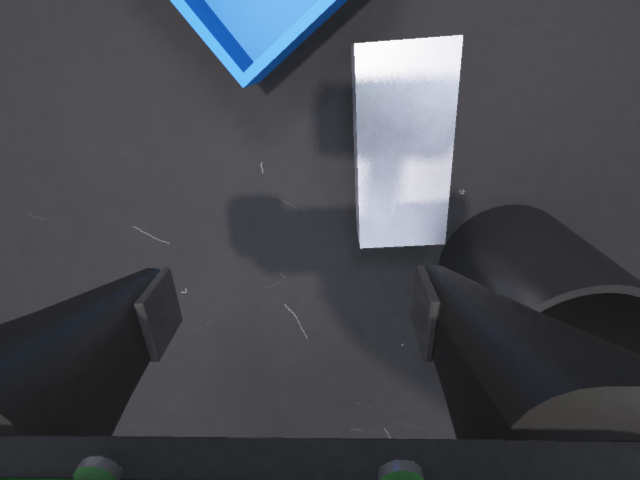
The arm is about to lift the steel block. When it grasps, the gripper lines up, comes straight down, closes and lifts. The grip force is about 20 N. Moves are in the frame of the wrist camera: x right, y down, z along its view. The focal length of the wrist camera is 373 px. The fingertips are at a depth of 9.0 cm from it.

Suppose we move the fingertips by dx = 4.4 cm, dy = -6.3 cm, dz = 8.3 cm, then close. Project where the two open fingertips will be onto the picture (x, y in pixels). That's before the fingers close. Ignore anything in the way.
(340, 133) and (464, 130)

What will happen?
It's held firmly, and lifts cleanly.
